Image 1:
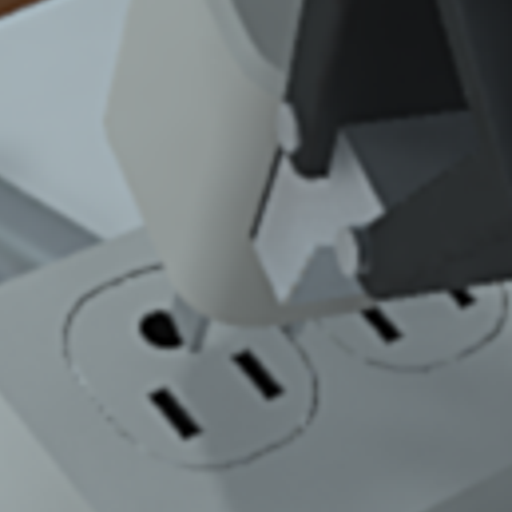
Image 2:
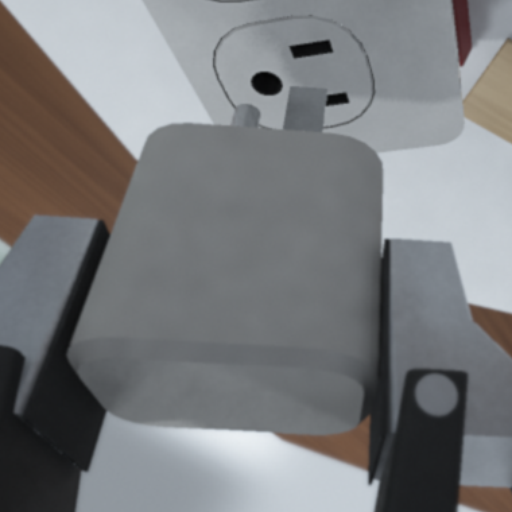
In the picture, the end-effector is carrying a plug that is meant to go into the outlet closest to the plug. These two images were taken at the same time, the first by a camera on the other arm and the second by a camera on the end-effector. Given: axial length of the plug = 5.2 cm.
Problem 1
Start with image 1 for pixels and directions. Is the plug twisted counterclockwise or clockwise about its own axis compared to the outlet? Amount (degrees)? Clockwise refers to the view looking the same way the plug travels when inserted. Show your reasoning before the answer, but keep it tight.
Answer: Across its tip, its midline runs from (163,300) to (274,283)
Matched to the outlet, that would run from (171,313) to (266,271)
So it's rolled about 16° clockwise
Answer: Clockwise, 16°

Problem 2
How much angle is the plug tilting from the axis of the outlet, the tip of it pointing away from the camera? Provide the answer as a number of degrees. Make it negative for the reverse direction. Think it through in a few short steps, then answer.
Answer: Tip at (220,292)
30 mm back along its center line: (274,113)
If it were straight, that would be at (274,113)
The difference has a component of 0.0 px away from the camera
At about 6.5 px/mm, that's 0.0 / 6.5 = 0.0 mm
Its tail end leans asin(0.0 / 30) = 0° that way
Answer: 0

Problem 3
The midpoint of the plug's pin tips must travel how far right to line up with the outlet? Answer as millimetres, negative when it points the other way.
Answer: -0.7

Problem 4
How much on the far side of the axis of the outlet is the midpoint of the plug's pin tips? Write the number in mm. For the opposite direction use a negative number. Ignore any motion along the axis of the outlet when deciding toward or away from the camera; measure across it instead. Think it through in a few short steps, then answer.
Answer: Image 1: tip at (220,292), outlet at (192,364)
Image 2: tip at (280,114), outlet at (295,79)
Let g be the gap along the axis, d the offset away from image 1's camera, and s the offset to the right in image 1
s ≈ 0.7 mm
In image 1 it looks 9.0 mm out along the axis: 0.65 g + 0.76 d = 9.0
In image 2 it looks 6.5 mm out along the axis: 0.66 g - 0.31 d - 0.69 s = 6.5
Solving: g = 11.5 mm, d = 2.0 mm
Answer: 2.0

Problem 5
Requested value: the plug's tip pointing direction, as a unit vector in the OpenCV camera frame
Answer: [-0.26, 0.54, 0.80]

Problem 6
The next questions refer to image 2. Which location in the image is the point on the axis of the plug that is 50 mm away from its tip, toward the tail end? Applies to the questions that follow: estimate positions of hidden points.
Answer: (231,384)

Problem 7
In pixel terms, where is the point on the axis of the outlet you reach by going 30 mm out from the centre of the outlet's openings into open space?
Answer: (275,200)

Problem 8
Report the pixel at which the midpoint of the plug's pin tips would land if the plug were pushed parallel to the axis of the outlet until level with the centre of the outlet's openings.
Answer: (288,72)

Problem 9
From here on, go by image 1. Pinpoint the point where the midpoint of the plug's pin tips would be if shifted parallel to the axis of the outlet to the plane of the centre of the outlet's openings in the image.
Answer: (201,353)

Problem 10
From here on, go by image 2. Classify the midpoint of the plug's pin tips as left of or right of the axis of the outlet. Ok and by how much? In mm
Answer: Left, 1.6 mm

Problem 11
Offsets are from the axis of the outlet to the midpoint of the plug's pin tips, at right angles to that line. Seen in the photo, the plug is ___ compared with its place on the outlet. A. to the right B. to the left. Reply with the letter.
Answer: B
